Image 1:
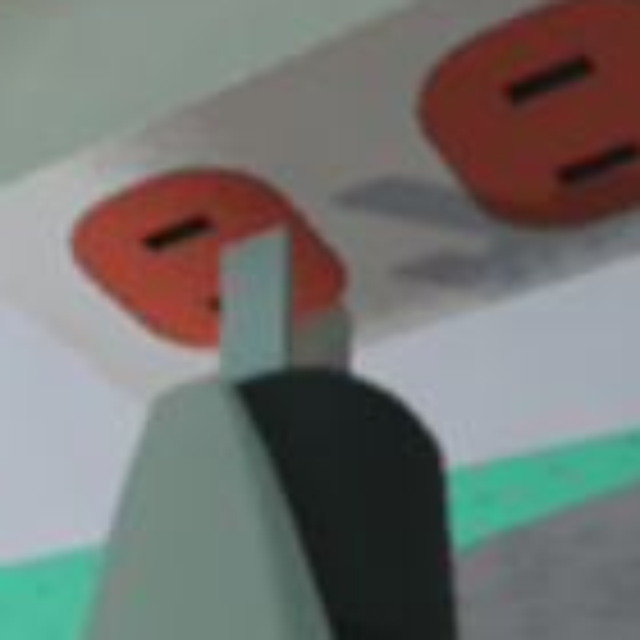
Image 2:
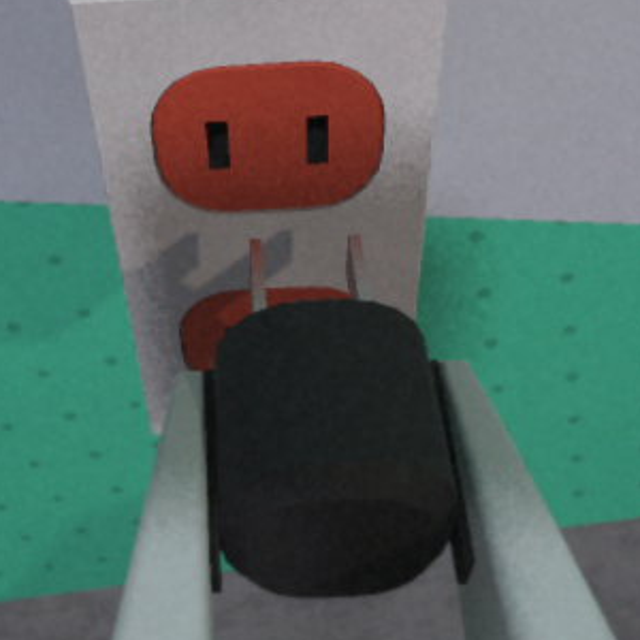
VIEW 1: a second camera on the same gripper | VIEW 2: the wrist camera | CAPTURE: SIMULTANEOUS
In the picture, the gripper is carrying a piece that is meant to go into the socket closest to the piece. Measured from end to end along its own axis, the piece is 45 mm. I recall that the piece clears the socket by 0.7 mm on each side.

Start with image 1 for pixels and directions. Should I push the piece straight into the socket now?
Not yet. Twist the piece 2 degrees counterclockwise, as seen from its tail end. Move the piece 7.7 mm left and 9.2 mm farther from the camera. Then slide it straight in.
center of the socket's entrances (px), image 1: (210, 266)
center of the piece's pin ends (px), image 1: (288, 277)
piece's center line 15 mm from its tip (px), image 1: (289, 408)
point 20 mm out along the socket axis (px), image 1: (210, 430)
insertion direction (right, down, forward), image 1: [0.04, -0.86, 0.51]
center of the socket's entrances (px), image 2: (267, 143)
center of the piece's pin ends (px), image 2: (303, 252)
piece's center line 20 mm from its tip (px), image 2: (317, 369)
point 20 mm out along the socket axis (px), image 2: (271, 251)
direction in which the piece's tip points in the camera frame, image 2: [-0.02, -0.76, 0.65]
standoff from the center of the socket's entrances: 8.8 mm
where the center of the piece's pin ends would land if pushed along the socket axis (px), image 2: (300, 207)
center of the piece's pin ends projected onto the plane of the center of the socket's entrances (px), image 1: (285, 206)
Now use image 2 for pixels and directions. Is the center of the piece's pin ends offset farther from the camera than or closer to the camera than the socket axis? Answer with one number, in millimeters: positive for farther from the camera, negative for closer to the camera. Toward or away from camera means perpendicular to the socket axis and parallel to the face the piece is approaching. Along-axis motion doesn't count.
+11.3
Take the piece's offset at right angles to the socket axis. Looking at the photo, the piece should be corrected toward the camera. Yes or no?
Yes
